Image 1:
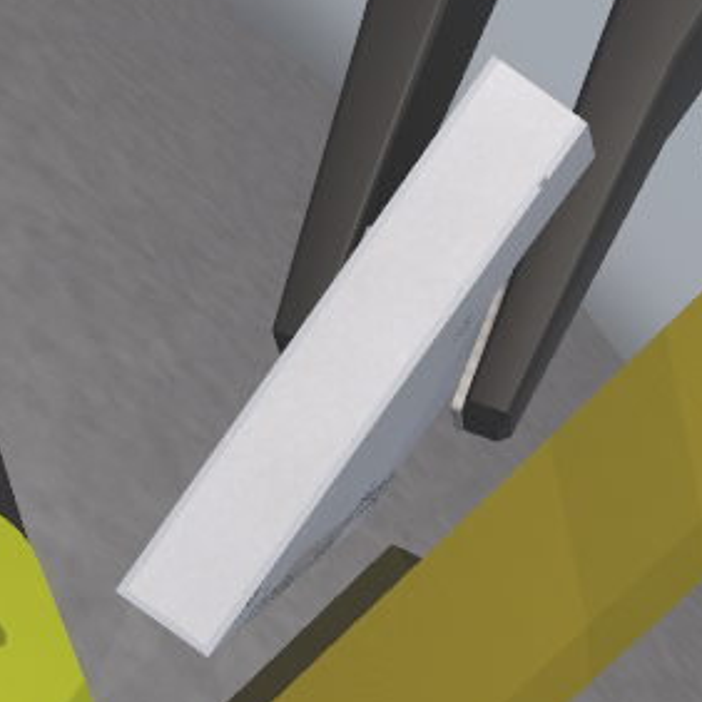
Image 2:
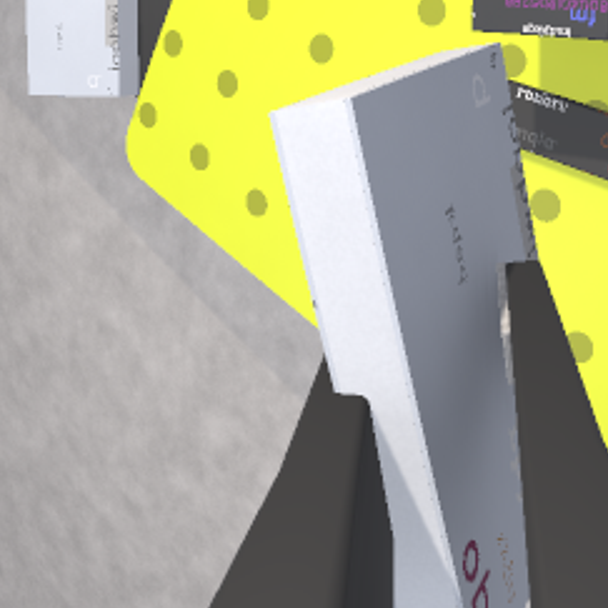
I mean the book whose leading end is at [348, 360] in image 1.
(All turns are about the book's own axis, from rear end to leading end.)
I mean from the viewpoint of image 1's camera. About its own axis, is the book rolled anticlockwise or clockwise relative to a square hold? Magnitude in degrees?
clockwise, 17°
